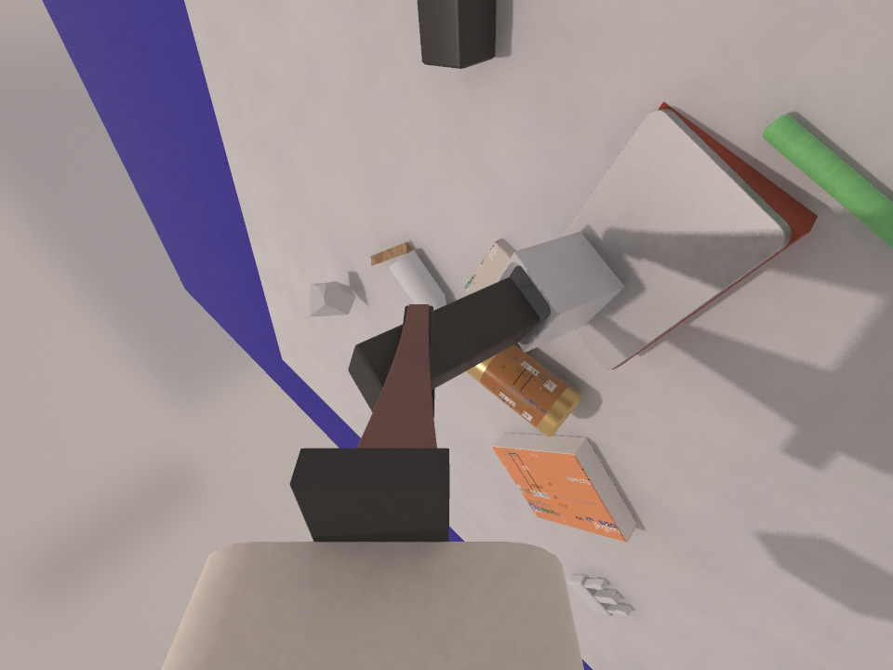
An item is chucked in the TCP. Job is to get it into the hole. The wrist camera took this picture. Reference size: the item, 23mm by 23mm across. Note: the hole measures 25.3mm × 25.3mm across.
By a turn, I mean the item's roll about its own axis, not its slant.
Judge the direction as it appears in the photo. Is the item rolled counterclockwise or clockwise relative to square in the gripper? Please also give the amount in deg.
30° clockwise
